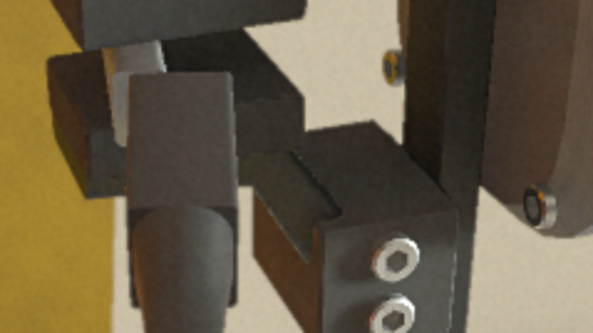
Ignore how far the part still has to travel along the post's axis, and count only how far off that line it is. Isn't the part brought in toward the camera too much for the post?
Yes

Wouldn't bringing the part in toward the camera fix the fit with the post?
No

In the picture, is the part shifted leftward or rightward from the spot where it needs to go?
It's shifted rightward.

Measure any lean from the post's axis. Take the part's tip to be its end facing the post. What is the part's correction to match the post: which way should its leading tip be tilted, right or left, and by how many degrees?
Left, 8 degrees

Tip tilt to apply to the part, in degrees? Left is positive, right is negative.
+8°

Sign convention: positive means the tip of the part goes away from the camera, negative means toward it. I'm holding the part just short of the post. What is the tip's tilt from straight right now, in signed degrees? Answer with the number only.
-12

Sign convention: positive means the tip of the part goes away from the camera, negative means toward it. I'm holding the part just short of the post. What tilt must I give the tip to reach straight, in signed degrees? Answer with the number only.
12

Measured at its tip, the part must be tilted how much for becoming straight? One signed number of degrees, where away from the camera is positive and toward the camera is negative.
+12°
